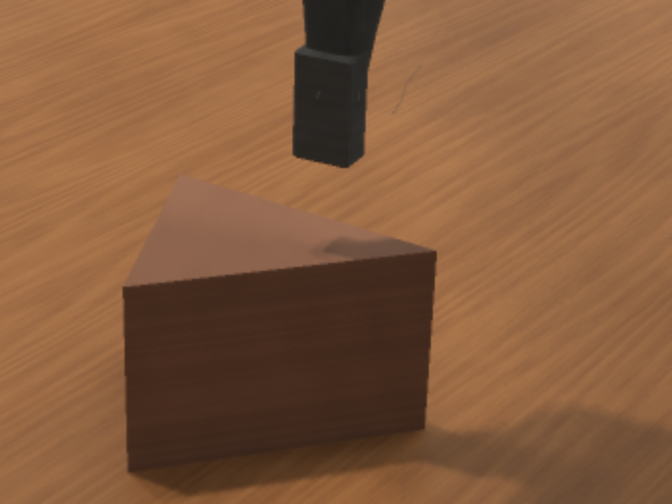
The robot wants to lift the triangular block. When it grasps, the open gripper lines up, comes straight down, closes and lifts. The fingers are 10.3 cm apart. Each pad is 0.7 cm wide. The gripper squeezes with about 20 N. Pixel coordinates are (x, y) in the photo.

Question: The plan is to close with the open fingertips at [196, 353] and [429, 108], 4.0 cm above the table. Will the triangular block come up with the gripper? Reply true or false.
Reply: false
